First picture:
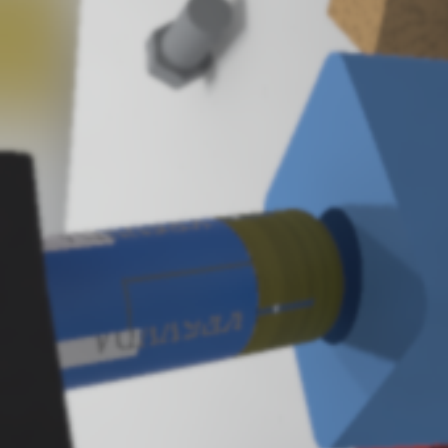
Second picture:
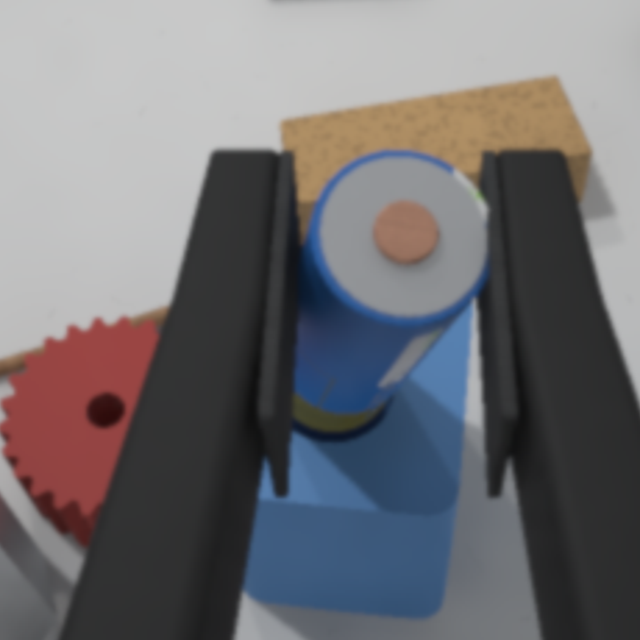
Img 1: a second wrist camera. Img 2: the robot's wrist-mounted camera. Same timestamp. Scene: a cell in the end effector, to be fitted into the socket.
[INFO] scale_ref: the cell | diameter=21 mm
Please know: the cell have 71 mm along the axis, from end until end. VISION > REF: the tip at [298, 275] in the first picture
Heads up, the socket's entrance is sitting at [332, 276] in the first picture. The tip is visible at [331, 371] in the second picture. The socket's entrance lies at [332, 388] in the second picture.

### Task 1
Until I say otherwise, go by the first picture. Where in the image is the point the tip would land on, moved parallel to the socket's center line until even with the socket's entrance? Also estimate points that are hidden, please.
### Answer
[332, 275]

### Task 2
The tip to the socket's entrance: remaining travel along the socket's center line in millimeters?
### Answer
6 mm

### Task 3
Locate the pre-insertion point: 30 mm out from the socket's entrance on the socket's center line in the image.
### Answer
[149, 275]

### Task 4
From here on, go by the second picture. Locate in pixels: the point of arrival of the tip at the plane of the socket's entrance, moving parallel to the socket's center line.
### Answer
[333, 388]

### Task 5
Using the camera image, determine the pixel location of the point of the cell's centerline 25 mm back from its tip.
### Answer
[351, 335]

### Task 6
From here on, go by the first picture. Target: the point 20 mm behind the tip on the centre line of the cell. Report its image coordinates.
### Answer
[196, 291]

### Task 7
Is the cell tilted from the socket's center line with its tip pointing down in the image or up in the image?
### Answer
up

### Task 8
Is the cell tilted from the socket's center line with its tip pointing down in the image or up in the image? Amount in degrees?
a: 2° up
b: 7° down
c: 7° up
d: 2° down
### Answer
c

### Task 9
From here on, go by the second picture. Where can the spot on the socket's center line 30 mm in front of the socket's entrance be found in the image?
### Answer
[324, 291]

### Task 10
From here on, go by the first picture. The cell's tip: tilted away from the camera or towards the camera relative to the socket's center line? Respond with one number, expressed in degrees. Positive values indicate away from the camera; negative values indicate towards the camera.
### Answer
19

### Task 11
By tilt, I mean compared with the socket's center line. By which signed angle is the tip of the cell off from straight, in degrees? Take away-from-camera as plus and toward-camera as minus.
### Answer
+19°

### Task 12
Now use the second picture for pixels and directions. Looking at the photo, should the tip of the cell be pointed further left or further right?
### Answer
It should be pointed further right.

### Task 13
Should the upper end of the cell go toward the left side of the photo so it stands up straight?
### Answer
Yes
